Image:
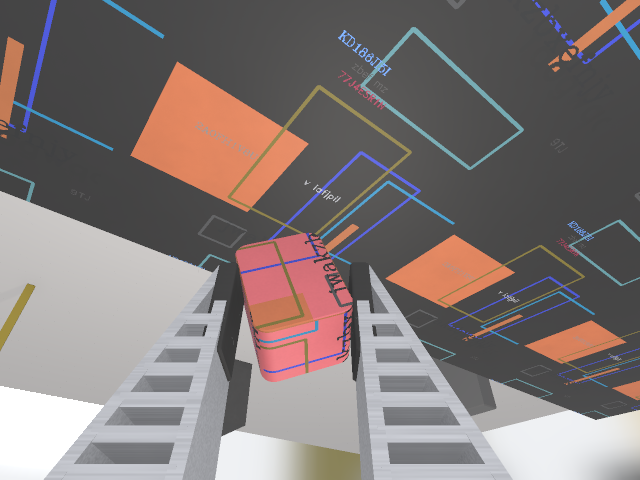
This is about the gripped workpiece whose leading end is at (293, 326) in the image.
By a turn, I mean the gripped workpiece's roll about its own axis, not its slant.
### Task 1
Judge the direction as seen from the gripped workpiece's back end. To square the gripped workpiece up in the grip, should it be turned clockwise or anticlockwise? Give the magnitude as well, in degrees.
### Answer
18.4° clockwise
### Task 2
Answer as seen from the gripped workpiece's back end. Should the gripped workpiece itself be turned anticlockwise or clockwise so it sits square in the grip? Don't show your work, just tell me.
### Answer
Clockwise
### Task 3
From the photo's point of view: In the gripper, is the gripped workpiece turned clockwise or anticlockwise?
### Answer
Anticlockwise
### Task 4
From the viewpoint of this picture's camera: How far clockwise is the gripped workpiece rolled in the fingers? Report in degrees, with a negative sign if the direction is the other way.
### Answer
-18.4
